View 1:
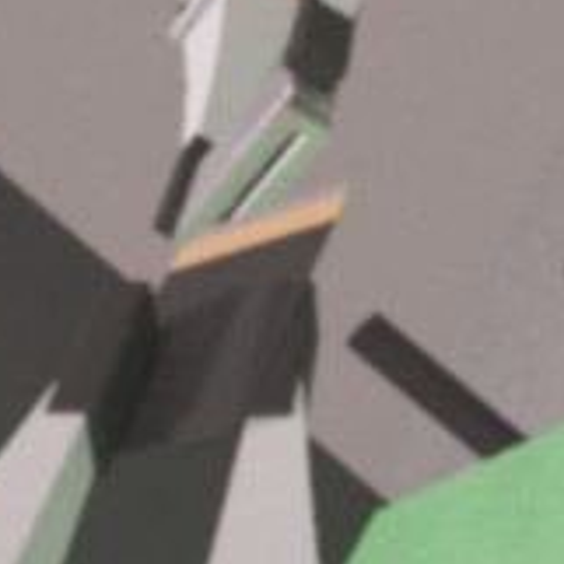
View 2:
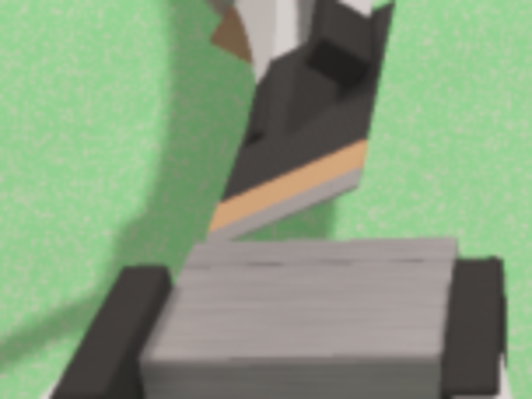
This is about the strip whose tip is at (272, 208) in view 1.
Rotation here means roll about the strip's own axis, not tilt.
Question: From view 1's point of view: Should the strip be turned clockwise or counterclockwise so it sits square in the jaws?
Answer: clockwise
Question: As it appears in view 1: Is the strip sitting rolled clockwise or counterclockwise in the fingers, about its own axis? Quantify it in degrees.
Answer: counterclockwise, 24°
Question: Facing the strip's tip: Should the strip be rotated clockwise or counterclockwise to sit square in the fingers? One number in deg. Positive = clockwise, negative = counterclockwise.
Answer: -24
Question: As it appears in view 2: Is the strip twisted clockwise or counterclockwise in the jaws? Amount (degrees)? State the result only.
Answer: clockwise, 24°
